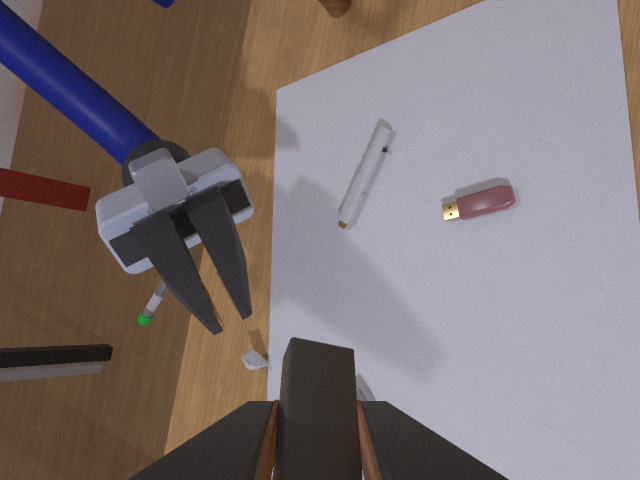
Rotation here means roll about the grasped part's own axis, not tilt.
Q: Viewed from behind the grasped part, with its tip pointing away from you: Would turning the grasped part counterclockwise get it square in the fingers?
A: Yes

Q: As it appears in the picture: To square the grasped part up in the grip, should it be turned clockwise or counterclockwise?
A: Counterclockwise
